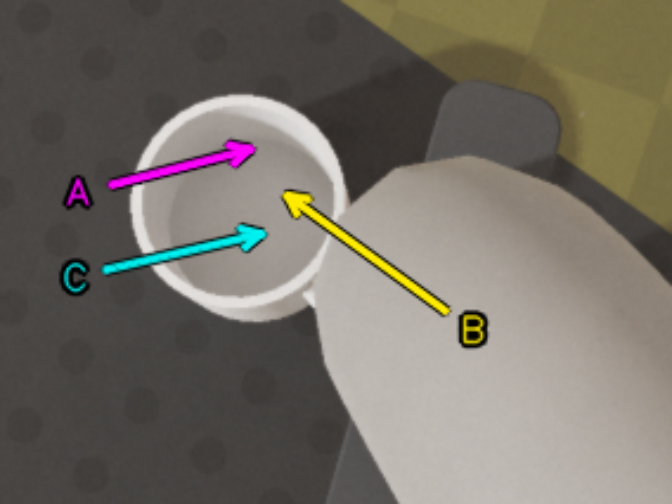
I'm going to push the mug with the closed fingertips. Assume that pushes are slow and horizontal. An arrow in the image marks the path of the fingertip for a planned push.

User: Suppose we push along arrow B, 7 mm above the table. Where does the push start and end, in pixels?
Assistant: From (445, 310) to (287, 195)

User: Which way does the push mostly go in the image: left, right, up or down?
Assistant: left

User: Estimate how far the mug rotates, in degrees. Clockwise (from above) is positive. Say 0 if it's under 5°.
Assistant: -21
